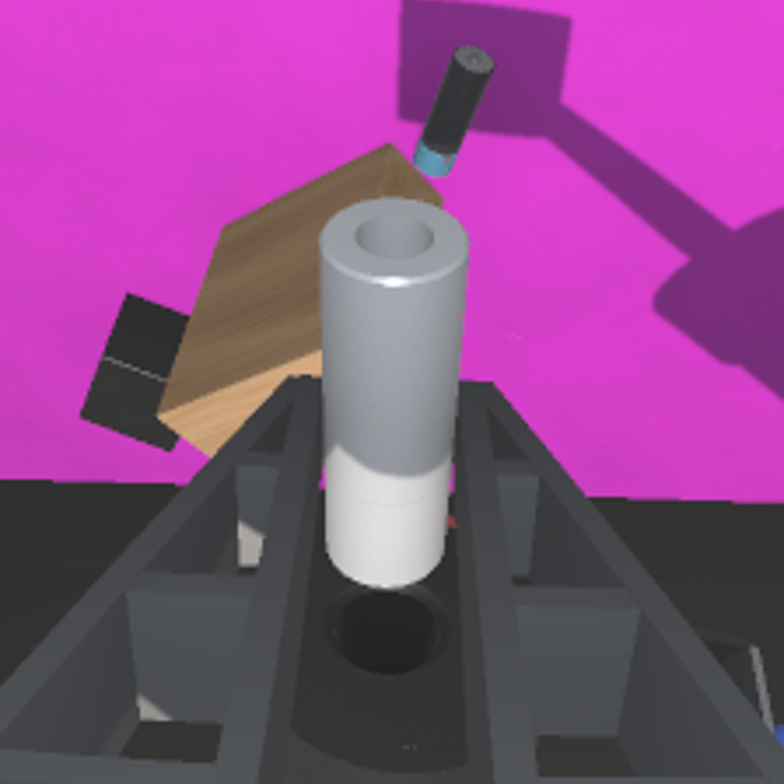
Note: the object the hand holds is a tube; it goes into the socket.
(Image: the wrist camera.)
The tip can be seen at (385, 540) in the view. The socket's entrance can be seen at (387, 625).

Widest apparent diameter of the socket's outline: 105 px
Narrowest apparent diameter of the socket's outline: 84 px
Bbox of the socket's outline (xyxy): [335, 584, 439, 668]
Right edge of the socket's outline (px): (440, 629)
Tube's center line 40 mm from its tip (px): (393, 296)
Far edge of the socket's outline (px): (390, 584)
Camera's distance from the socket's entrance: 17.7 cm
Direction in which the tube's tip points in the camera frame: [0.01, 0.67, 0.74]
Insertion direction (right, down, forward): [-0.01, 0.67, 0.74]
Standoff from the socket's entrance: 25.2 mm
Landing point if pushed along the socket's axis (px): (377, 651)
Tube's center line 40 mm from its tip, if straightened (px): (402, 296)
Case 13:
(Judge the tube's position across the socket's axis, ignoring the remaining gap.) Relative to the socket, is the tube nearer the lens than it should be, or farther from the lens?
Nearer
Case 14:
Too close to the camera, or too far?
Too close.
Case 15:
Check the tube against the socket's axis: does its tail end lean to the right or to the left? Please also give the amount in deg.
Left, 1°
